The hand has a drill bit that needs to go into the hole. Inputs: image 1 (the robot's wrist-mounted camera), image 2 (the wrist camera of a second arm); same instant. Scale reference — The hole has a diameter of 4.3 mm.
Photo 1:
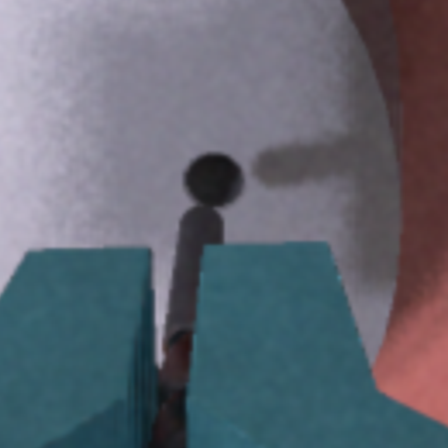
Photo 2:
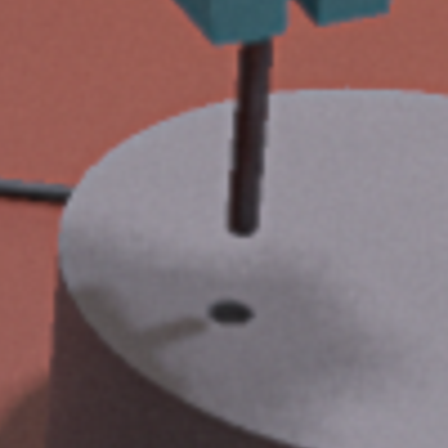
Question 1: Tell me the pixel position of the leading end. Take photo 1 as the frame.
(202, 224)
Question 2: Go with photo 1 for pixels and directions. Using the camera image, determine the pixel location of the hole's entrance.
(214, 181)
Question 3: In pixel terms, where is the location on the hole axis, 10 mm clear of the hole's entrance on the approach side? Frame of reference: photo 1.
(202, 234)
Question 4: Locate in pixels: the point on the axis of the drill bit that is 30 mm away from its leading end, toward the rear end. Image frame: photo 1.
(180, 408)
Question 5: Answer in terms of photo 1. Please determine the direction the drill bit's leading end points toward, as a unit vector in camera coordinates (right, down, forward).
[-0.02, -0.25, 0.97]
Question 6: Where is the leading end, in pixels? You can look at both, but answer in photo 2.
(241, 230)
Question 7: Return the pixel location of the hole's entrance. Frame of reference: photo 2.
(230, 311)
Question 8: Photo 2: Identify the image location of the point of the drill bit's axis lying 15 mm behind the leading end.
(252, 95)
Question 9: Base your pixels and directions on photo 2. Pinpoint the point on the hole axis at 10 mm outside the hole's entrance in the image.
(239, 222)
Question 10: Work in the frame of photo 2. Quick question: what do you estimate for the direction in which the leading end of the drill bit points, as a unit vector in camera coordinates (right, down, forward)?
[-0.05, 0.82, 0.57]
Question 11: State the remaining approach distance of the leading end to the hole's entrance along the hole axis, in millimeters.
9 mm
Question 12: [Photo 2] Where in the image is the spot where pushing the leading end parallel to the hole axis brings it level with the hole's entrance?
(233, 314)
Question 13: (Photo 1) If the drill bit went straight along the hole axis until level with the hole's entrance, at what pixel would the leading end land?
(213, 175)
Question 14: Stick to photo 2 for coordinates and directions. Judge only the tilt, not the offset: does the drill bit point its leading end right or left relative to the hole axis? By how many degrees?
right, 1°
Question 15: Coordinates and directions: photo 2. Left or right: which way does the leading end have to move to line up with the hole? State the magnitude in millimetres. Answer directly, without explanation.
0 mm
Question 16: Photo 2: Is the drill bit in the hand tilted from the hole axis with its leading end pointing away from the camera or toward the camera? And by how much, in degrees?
away, 4°
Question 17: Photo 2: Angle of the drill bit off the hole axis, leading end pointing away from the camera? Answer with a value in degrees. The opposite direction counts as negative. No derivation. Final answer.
4
